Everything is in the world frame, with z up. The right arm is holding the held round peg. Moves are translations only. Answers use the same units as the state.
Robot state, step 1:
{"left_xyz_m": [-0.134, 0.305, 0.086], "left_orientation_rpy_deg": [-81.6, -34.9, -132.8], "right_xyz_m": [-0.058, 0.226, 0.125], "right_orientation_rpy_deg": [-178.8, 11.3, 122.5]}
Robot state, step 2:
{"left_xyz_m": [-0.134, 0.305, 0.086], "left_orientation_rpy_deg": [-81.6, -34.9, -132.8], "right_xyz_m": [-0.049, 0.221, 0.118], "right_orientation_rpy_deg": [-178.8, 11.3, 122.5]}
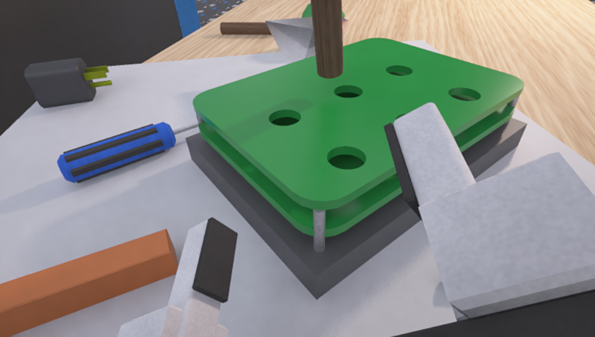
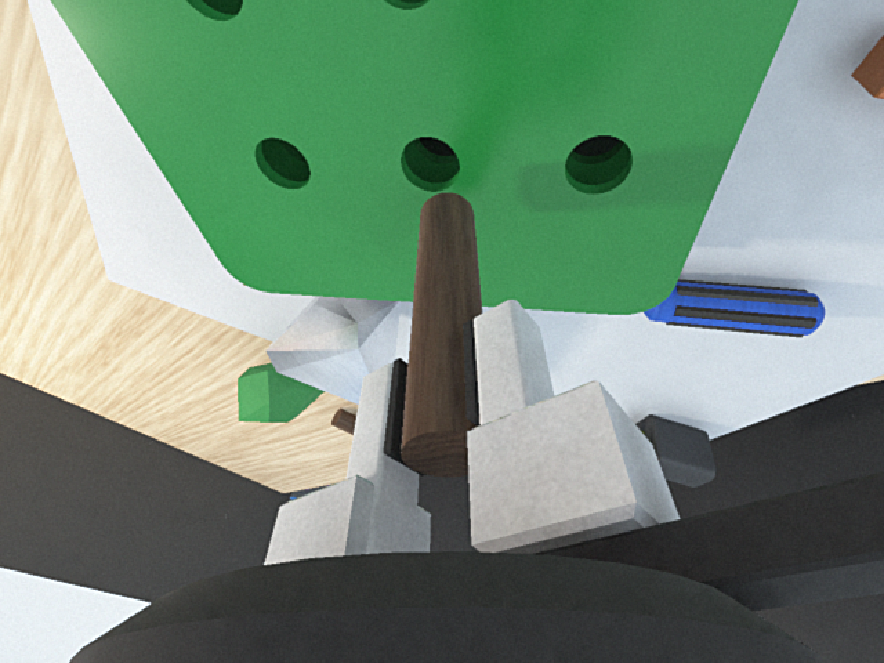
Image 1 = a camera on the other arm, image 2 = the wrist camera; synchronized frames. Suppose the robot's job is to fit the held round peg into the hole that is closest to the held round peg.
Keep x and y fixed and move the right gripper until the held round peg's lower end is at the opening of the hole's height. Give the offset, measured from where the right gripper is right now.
[0.000, 0.000, -0.012]
